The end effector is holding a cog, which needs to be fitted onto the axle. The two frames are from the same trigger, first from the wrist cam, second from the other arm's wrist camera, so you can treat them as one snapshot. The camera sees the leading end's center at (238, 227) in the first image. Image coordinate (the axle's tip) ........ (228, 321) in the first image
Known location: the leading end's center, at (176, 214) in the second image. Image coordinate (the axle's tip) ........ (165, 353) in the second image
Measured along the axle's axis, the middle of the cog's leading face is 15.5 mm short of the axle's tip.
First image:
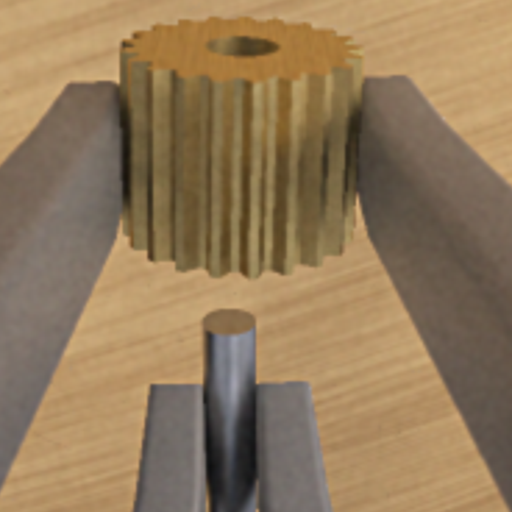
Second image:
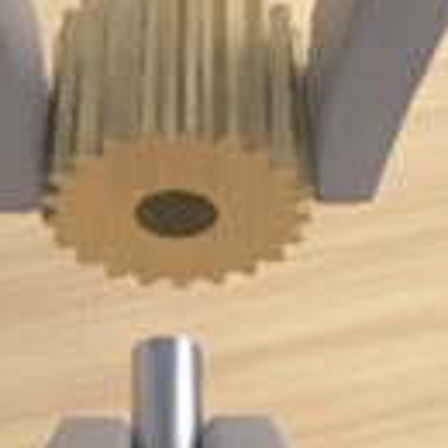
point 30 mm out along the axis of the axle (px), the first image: (226, 112)
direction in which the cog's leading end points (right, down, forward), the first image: [-0.03, 0.96, 0.27]
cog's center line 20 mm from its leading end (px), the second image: (178, 75)
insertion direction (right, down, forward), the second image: [0.02, 0.88, -0.47]
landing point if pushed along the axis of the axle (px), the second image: (178, 339)
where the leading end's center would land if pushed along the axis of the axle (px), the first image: (239, 331)
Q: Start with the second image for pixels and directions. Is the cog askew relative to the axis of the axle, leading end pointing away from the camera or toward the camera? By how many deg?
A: toward, 1 degree
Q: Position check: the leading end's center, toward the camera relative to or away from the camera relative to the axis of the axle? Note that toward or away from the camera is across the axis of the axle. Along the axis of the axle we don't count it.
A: toward
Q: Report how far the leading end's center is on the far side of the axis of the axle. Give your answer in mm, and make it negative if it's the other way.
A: -3
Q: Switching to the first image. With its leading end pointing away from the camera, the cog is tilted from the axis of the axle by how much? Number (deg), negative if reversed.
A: -1
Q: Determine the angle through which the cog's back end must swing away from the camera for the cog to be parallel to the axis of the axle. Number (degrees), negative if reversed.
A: -1
